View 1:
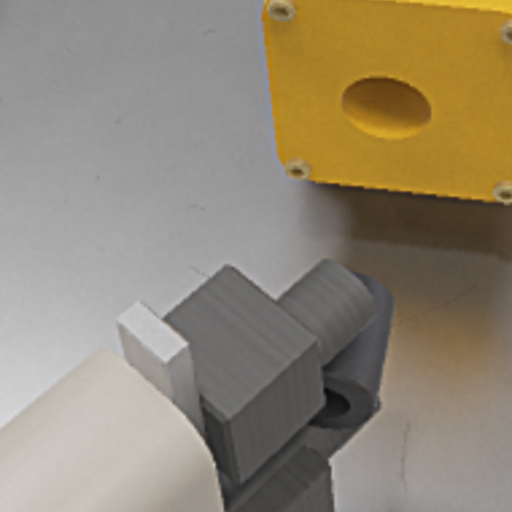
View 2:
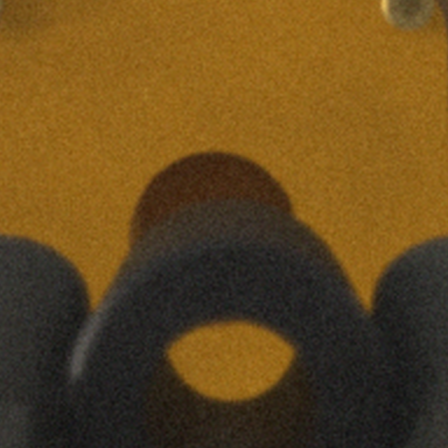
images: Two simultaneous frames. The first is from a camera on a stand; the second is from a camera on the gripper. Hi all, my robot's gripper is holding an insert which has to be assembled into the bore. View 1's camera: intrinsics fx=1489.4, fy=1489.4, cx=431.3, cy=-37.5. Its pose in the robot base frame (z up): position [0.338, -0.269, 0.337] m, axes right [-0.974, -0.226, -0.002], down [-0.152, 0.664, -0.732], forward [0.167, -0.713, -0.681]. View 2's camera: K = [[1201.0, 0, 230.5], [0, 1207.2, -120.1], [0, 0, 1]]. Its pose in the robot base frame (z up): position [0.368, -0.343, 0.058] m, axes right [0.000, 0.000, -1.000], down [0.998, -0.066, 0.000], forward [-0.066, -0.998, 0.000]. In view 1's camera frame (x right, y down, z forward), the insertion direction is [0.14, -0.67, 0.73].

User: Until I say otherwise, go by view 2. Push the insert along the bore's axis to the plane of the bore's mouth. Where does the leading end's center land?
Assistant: (231, 240)
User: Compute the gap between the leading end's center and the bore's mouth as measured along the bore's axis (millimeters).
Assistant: 55 mm
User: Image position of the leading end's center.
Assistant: (231, 330)
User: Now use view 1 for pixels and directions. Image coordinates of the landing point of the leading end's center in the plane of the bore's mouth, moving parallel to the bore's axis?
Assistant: (385, 114)
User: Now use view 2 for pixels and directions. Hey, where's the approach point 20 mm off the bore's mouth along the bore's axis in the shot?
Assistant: (211, 263)
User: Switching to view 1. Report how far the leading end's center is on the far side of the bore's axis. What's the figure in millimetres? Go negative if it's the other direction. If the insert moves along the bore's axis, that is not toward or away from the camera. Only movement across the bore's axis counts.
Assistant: 2
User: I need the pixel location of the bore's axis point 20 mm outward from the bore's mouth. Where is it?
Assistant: (372, 171)
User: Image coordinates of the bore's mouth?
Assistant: (386, 108)
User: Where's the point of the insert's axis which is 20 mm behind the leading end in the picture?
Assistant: (328, 378)
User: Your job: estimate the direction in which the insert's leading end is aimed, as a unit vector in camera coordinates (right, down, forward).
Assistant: [0.14, -0.67, 0.73]
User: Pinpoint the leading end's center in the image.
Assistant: (345, 299)
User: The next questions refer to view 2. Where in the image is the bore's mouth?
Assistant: (213, 239)
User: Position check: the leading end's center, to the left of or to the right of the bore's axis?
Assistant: right
